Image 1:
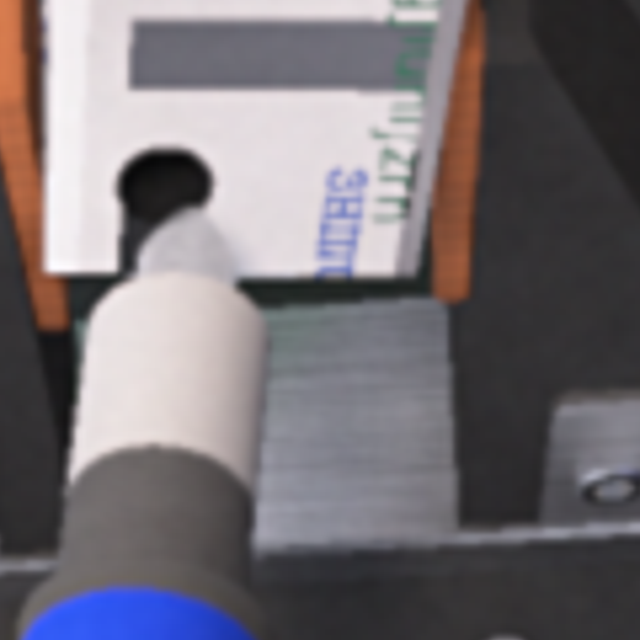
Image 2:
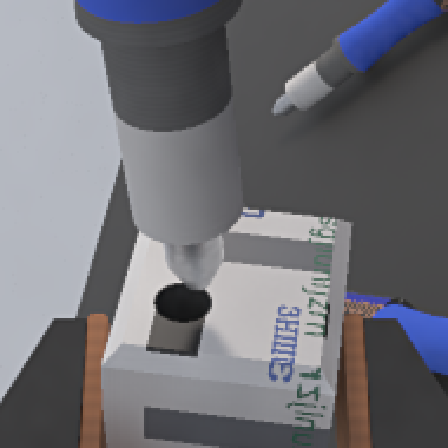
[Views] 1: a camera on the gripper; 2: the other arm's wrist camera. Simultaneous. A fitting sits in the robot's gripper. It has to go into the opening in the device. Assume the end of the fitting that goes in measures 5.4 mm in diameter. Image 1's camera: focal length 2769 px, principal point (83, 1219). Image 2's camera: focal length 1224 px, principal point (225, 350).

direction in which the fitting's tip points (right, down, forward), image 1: [0.10, -0.89, 0.45]
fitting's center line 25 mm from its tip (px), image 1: (153, 577)
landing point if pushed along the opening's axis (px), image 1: (190, 186)
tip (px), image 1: (192, 224)
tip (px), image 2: (198, 281)

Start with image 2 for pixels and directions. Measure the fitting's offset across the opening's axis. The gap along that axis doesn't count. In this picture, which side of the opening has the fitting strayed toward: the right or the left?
It has strayed toward the right.

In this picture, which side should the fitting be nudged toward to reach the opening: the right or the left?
It should be nudged toward the left.

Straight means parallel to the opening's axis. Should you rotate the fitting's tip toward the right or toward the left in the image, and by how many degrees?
Toward the left, 7°

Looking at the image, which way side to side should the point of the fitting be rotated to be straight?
Left
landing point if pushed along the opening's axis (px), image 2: (197, 304)
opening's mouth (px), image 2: (183, 302)
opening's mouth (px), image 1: (164, 185)

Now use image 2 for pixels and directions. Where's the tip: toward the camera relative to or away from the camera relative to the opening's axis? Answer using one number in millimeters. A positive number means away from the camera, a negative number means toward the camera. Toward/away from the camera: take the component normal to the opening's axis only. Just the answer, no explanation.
0
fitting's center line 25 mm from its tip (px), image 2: (165, 48)
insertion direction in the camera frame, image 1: [-0.03, -0.89, 0.46]
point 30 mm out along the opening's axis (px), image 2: (187, 24)

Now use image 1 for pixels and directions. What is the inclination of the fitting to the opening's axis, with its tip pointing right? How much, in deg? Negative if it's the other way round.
7

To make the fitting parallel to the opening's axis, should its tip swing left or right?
left
